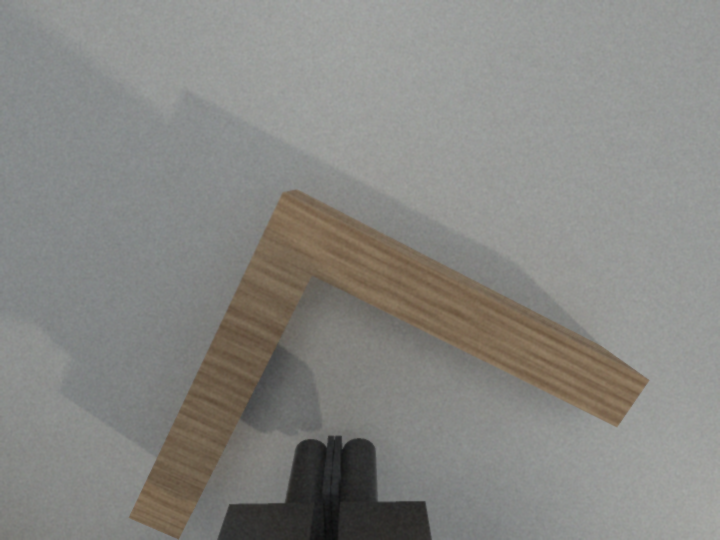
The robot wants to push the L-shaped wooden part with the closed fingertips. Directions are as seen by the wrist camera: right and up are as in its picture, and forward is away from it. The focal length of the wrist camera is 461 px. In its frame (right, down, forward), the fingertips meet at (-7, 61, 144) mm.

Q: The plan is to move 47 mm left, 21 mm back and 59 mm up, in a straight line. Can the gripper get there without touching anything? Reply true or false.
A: false
